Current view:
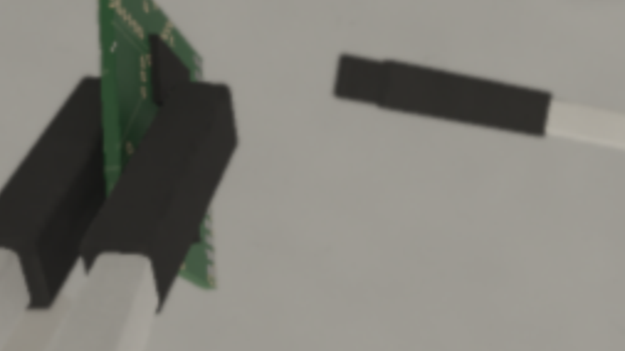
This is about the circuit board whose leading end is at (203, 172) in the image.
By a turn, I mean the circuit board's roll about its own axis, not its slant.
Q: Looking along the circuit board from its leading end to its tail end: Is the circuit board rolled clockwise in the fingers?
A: yes
